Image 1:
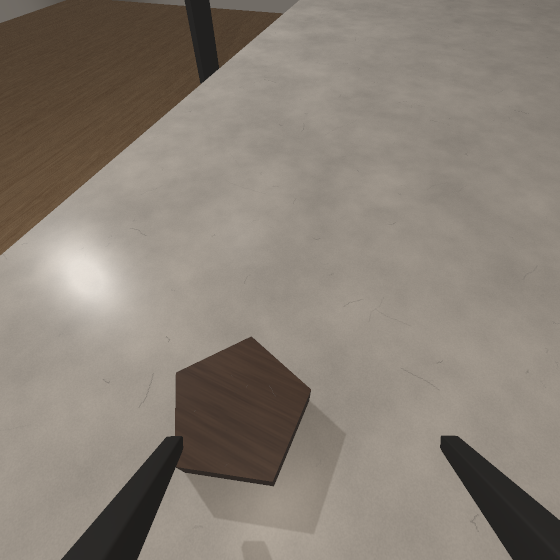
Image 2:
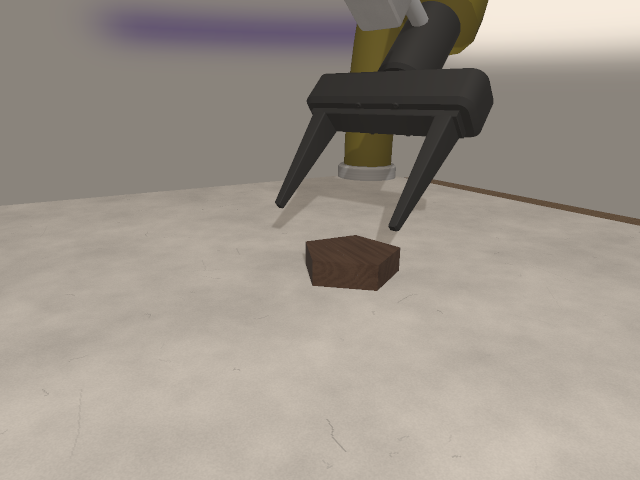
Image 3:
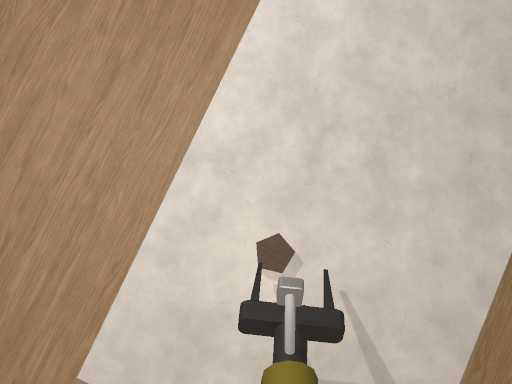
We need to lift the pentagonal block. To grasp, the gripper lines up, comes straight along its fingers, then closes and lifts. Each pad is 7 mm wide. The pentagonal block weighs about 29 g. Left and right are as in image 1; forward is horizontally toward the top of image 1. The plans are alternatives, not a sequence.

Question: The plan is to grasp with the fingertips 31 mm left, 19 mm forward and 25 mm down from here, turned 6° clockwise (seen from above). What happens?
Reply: It's held firmly, and lifts cleanly.

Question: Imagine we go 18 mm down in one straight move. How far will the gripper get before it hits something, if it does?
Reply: About 13 mm

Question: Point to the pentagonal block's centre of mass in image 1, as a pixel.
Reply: (239, 409)

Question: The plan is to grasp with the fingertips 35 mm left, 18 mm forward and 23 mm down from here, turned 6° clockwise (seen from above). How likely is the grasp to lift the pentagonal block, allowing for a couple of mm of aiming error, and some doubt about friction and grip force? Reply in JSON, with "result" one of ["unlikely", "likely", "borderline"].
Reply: {"result": "likely"}

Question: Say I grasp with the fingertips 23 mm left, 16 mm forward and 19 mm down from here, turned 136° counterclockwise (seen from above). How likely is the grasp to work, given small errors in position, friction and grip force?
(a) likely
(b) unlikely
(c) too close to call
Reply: a

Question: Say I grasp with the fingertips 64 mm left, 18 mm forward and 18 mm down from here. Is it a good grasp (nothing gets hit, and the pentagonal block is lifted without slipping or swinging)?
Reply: No.

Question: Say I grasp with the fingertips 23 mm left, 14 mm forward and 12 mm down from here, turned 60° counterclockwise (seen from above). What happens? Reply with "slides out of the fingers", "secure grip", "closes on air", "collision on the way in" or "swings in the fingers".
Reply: slides out of the fingers

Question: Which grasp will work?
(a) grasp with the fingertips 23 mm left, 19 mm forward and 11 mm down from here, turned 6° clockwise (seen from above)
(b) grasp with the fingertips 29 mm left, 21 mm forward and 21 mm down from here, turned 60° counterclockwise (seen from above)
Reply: (b)

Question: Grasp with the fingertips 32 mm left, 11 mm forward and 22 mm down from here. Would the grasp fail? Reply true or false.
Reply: false

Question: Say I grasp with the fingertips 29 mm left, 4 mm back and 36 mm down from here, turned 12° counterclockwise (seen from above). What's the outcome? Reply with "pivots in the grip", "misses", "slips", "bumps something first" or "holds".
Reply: bumps something first

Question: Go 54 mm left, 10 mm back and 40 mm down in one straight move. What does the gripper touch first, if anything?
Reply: The table

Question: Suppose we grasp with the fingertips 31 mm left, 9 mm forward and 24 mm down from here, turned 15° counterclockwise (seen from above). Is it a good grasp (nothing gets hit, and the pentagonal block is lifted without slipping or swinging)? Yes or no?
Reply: Yes

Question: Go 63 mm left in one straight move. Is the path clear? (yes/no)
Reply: yes
